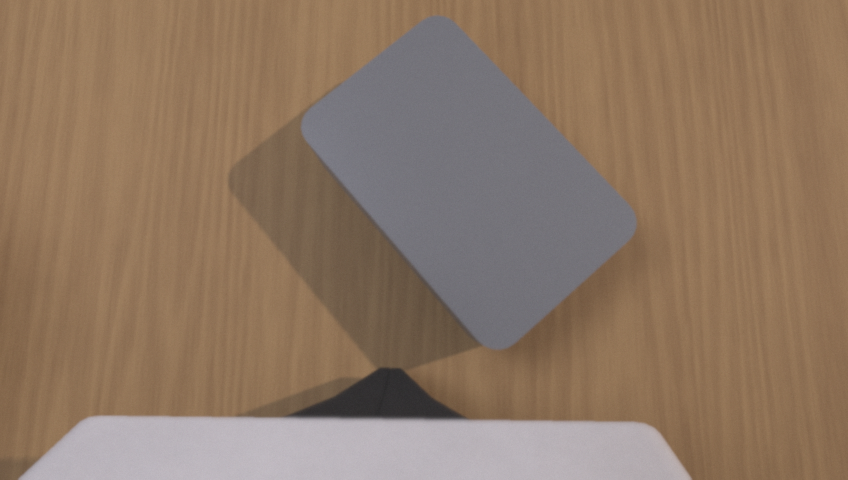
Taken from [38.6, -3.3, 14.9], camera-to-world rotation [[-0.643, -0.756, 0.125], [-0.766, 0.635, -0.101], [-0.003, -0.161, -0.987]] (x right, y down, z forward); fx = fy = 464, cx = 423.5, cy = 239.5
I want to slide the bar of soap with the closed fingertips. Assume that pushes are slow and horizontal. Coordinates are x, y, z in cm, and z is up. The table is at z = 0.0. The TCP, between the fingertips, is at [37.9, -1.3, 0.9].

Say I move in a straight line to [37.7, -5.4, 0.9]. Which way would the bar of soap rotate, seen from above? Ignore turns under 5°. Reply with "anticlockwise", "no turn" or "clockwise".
anticlockwise

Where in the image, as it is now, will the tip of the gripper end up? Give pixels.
[497, 294]

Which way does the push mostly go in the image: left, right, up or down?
right

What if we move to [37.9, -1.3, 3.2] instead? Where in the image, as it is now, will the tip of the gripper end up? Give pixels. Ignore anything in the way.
[383, 391]
